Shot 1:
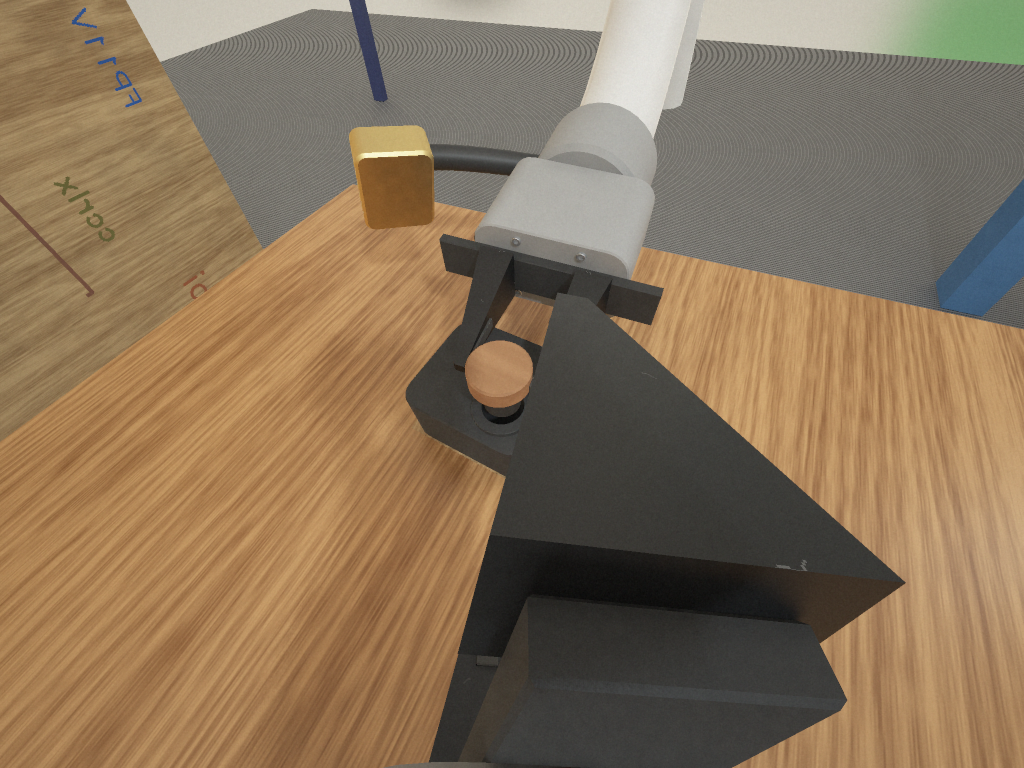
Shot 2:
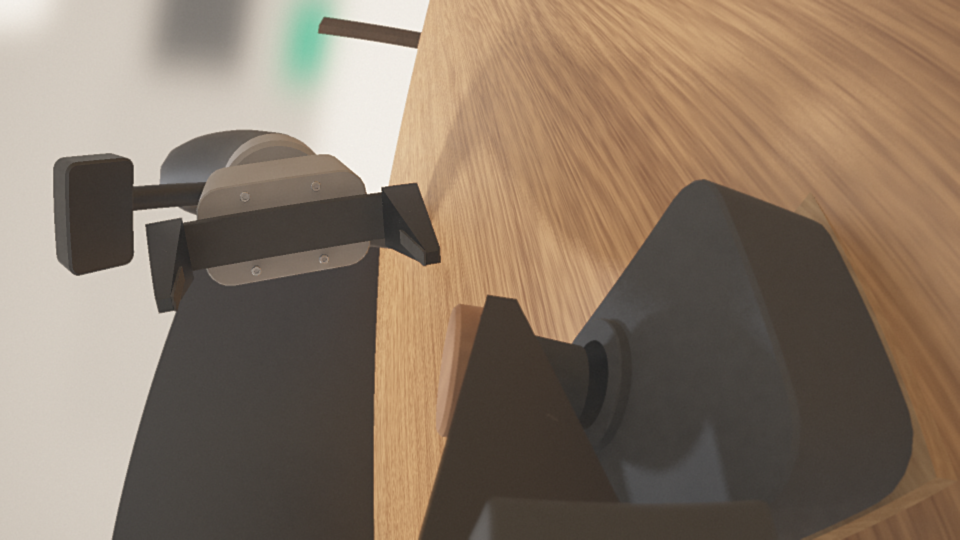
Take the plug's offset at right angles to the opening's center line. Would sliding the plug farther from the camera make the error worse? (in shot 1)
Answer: Yes

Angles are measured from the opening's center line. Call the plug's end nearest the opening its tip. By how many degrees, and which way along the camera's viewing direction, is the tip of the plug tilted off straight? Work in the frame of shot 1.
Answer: 3° away from the camera

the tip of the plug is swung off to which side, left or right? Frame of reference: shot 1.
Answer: left
